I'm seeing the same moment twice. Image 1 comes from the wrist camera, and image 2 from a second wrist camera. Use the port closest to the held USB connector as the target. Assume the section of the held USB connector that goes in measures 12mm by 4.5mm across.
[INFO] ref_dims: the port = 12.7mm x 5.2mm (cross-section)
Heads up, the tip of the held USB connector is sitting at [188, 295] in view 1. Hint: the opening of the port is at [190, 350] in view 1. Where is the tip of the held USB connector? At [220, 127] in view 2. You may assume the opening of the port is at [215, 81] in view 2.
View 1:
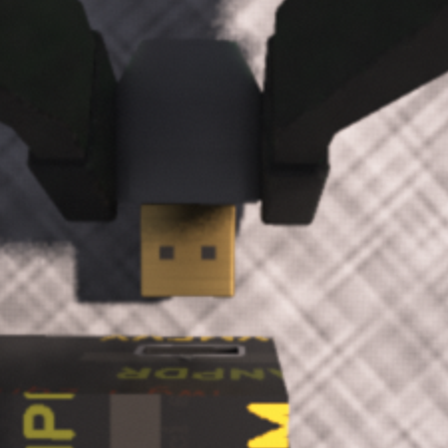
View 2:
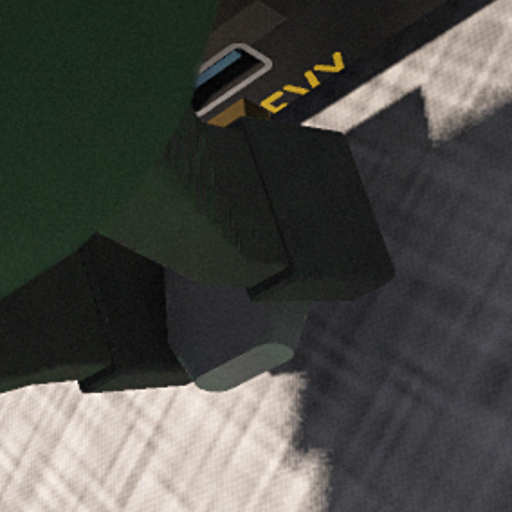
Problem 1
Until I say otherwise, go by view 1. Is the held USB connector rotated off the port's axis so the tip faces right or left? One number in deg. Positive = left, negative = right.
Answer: 0

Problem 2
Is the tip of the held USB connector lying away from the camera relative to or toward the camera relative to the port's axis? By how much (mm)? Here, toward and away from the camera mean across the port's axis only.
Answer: 0.1 mm toward

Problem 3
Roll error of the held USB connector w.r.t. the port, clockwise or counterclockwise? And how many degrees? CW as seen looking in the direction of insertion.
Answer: 0°
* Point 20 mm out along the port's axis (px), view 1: [191, 199]
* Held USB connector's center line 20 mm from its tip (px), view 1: [189, 141]
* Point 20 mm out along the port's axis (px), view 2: [227, 216]
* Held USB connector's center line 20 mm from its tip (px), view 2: [234, 269]
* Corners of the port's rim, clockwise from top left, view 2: [165, 97], [238, 45], [267, 64], [195, 114]
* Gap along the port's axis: 7.4 mm
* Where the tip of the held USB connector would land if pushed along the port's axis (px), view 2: [216, 79]
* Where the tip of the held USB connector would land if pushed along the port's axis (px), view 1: [188, 350]

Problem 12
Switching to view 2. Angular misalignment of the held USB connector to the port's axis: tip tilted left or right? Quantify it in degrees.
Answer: 0°

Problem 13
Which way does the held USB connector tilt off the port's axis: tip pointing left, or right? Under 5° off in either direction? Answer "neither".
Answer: neither

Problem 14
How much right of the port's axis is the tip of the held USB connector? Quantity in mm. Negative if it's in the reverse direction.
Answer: 0.1
